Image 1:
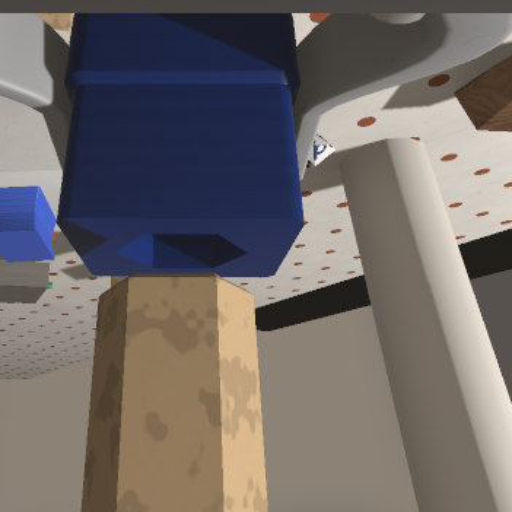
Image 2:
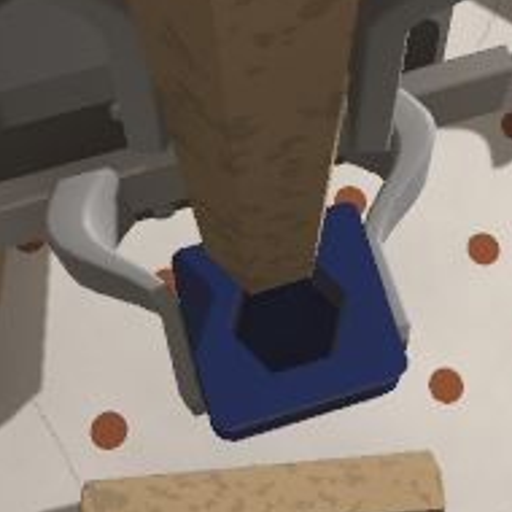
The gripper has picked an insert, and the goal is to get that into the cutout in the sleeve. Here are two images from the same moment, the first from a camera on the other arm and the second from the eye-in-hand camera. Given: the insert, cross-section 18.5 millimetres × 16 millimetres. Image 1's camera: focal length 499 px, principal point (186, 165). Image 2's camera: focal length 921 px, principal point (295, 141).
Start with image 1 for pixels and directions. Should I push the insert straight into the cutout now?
No. Move the insert 0.7 mm right and 10.7 mm away from the camera. Then slide it straight in.
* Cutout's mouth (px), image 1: (181, 252)
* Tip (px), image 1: (175, 291)
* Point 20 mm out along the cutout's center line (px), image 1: (179, 404)
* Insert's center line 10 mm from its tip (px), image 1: (175, 381)
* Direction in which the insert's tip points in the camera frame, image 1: [0.00, -0.88, 0.48]
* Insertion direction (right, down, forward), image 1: [0.01, -0.89, 0.45]
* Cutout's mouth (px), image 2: (287, 311)
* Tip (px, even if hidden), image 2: (265, 235)
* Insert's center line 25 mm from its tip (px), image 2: (263, 184)
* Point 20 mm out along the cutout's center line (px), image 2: (289, 290)
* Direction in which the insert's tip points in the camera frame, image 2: [-0.02, 0.35, 0.94]
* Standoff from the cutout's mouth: 8.0 mm
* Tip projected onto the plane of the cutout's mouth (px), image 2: (265, 246)
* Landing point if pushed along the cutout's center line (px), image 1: (176, 228)
